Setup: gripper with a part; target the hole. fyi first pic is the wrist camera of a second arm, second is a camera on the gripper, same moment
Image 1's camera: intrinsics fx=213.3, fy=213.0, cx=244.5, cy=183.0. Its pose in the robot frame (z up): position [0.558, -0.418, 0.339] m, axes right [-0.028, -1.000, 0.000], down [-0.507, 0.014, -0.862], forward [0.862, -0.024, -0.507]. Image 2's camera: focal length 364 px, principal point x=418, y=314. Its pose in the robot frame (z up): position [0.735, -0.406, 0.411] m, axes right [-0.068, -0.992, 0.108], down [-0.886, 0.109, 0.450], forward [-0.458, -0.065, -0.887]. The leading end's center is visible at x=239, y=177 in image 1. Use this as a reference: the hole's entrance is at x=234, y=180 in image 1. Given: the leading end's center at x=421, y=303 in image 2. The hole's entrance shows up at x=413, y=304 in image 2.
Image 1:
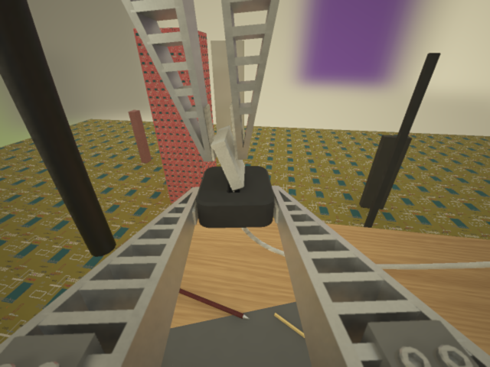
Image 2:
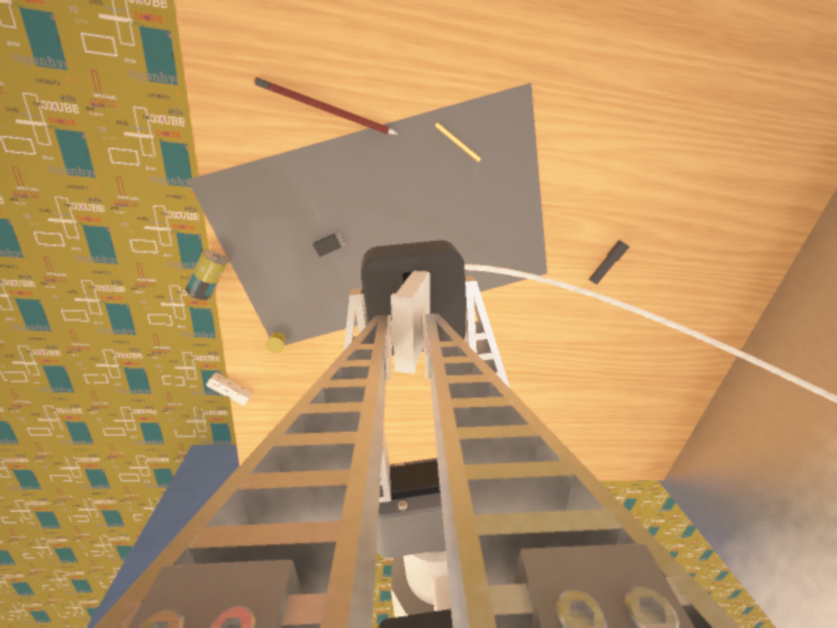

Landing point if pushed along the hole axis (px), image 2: x=421, y=302
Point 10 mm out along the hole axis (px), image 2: x=416, y=315
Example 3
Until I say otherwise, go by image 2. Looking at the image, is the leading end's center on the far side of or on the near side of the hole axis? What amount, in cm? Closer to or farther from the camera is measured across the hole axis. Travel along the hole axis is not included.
0.02 cm to the near side
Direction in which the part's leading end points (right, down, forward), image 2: [0.24, -0.43, 0.87]
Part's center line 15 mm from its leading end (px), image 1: x=229, y=155
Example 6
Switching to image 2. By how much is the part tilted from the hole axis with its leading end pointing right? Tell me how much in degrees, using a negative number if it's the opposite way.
20
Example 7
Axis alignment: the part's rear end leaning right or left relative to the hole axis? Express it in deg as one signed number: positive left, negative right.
20
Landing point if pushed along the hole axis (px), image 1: x=239, y=179
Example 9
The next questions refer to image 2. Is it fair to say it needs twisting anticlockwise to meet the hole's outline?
Yes
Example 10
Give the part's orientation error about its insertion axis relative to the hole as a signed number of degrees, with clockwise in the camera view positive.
3°
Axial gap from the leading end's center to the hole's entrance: 0.17 cm
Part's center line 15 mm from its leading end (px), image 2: x=412, y=320
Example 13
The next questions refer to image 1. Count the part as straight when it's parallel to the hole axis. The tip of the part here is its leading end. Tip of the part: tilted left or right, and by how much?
Right by 20°
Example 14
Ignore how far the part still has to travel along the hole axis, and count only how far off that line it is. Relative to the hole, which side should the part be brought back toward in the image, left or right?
Left
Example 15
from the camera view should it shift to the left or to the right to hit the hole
to the left
